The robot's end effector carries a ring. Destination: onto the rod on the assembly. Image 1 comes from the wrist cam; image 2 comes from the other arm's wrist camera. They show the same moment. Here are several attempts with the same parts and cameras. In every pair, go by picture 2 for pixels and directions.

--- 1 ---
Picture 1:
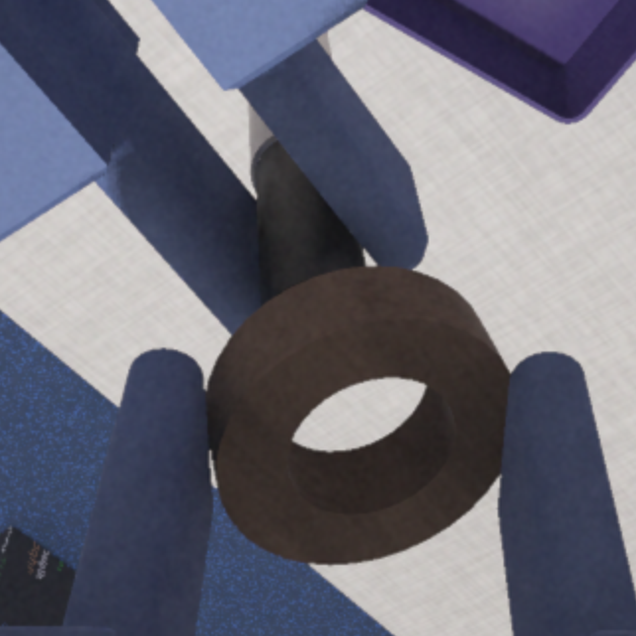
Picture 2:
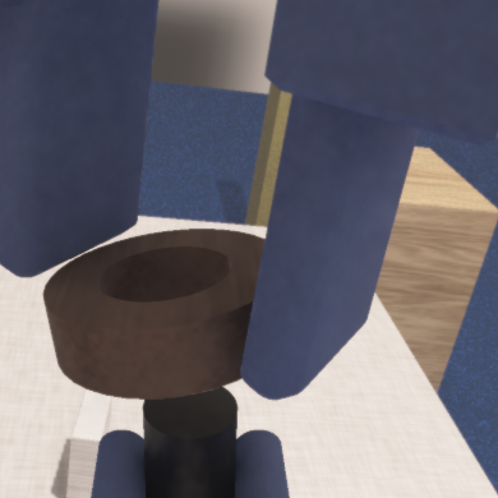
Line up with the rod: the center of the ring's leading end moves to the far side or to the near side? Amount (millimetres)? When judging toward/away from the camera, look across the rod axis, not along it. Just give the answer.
near side, 1.2 mm
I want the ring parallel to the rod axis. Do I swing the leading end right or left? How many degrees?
left, 7.2 degrees
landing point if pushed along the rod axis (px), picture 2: (174, 400)
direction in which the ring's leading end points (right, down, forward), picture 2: [0.13, 0.92, 0.37]
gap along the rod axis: 9.8 mm

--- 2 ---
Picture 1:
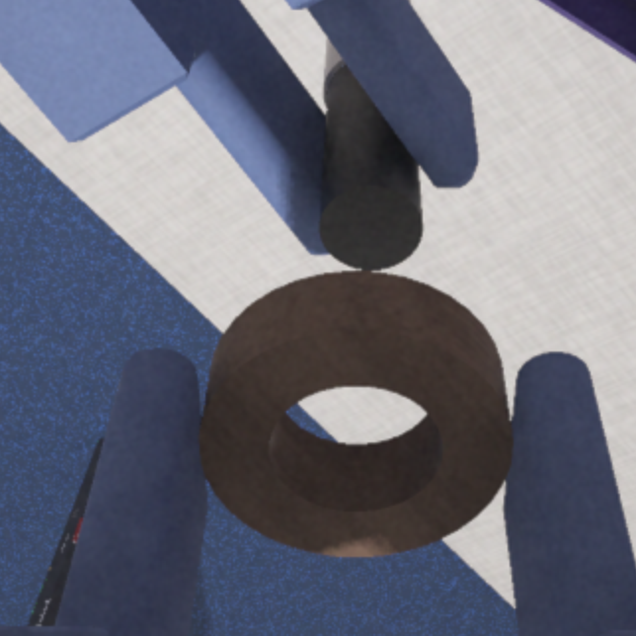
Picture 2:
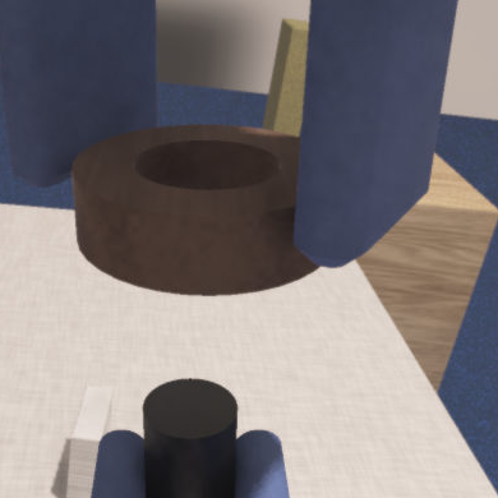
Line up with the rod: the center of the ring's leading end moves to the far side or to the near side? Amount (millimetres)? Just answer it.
0.0 mm
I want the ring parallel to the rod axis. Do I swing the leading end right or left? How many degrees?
right, 0.1 degrees
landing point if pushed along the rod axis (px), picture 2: (204, 406)
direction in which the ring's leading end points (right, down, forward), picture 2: [0.00, 0.90, 0.45]
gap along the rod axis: 23.6 mm

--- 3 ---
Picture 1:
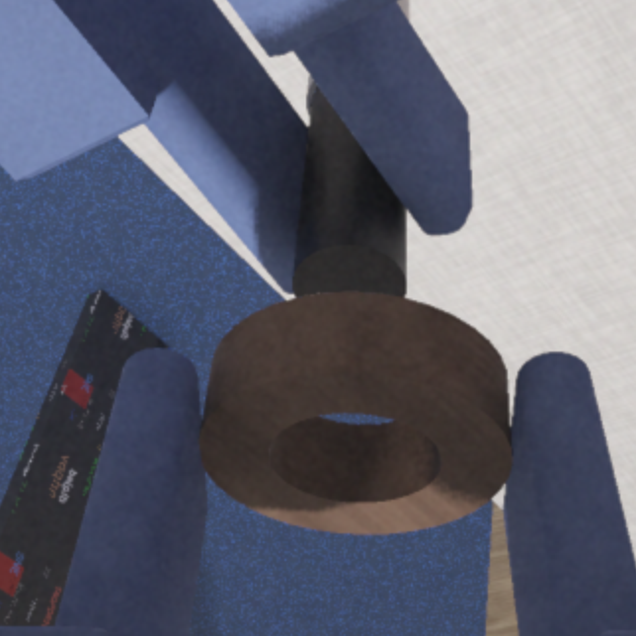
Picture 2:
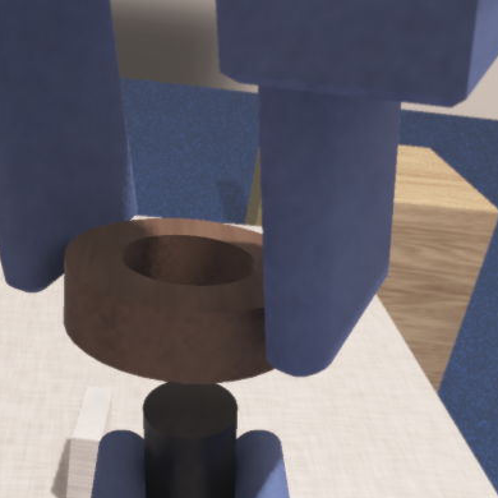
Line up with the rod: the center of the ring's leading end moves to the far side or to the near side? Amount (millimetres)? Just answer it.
near side, 1.2 mm
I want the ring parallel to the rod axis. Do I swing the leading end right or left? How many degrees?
right, 4.6 degrees
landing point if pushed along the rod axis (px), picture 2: (183, 400)
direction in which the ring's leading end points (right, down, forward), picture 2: [-0.08, 0.93, 0.36]
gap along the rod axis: 11.5 mm

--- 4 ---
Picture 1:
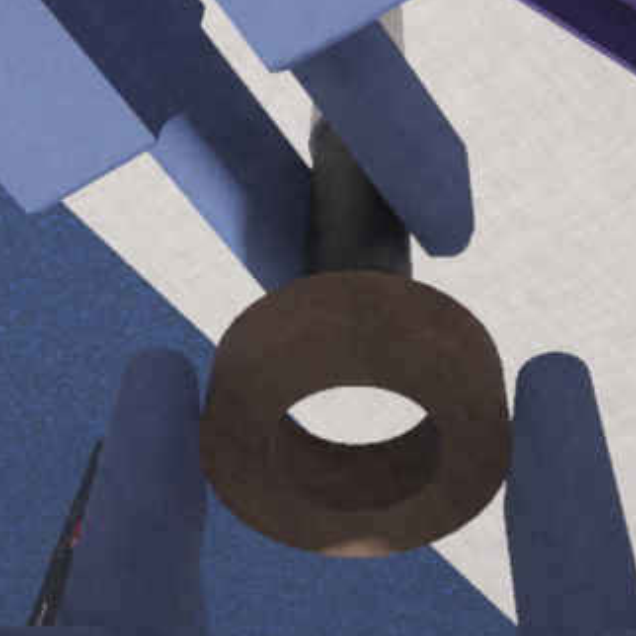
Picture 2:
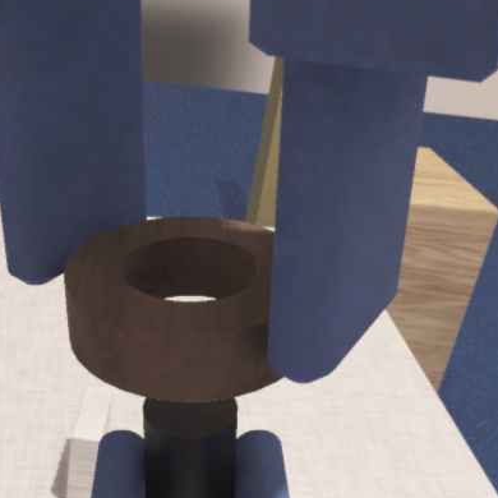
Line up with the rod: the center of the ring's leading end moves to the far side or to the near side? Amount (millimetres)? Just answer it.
0.0 mm
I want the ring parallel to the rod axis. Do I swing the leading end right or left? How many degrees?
0.0 degrees
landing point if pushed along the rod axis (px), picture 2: (190, 406)
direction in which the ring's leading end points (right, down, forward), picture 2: [0.00, 0.89, 0.45]
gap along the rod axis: 11.4 mm

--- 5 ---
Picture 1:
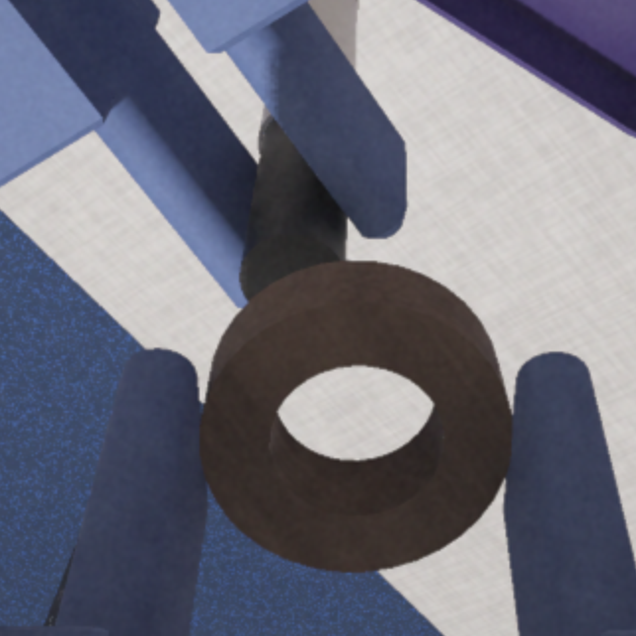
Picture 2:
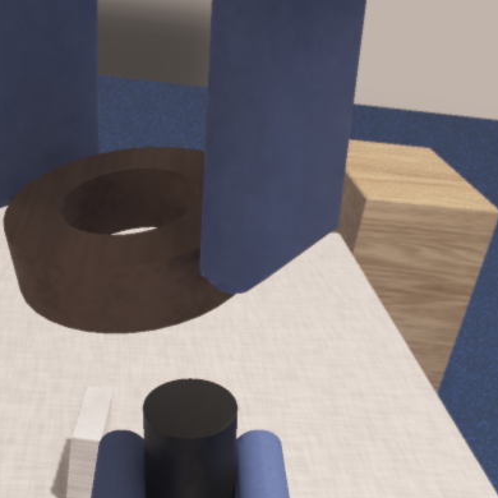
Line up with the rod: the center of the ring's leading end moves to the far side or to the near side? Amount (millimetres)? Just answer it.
near side, 4.0 mm
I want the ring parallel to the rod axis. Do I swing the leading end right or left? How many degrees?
left, 5.8 degrees
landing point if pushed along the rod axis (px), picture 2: (143, 388)
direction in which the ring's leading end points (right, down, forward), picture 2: [0.10, 0.84, 0.53]
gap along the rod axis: 18.4 mm
